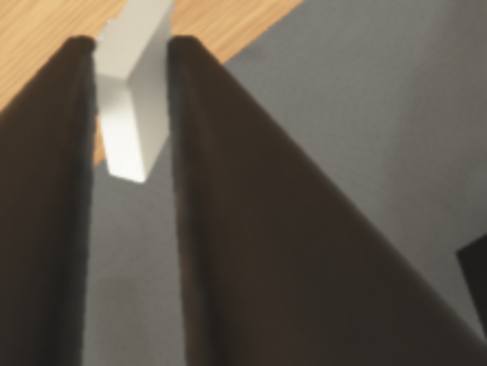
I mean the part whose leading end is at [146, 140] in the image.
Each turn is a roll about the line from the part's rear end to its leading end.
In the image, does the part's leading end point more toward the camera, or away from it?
away
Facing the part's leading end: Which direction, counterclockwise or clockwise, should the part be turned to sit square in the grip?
clockwise
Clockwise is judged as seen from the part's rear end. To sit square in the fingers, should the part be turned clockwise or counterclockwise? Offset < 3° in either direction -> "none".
counterclockwise
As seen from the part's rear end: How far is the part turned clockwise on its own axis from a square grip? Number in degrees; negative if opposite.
24
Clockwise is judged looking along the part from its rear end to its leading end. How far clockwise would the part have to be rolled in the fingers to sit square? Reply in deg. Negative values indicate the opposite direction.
-24
